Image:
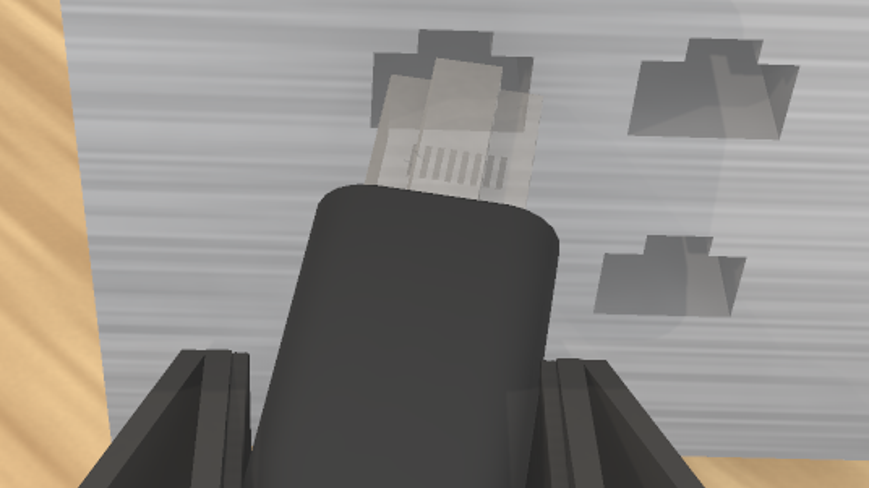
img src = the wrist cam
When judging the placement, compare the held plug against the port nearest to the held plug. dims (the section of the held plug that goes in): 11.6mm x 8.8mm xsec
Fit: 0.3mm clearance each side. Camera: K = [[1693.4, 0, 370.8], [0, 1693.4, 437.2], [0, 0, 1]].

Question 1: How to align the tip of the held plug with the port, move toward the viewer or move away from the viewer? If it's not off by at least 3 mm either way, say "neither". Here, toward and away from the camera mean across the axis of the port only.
neither

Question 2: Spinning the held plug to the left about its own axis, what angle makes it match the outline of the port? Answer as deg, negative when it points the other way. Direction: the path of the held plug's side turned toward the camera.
0

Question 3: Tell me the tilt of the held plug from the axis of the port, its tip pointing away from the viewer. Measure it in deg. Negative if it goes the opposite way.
-4

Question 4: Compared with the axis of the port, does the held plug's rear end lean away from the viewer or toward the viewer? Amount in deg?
away, 4 degrees

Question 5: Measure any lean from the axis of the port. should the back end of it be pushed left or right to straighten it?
right

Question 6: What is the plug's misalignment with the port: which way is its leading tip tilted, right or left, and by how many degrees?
Right, 10 degrees

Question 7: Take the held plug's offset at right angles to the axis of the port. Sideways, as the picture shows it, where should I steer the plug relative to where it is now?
Further left

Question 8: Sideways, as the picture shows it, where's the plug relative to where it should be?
Too far right
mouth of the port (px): (450, 93)
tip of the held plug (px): (464, 115)
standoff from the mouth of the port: 2 mm
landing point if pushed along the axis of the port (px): (463, 96)
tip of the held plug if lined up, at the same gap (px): (451, 112)
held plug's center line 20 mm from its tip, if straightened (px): (475, 296)
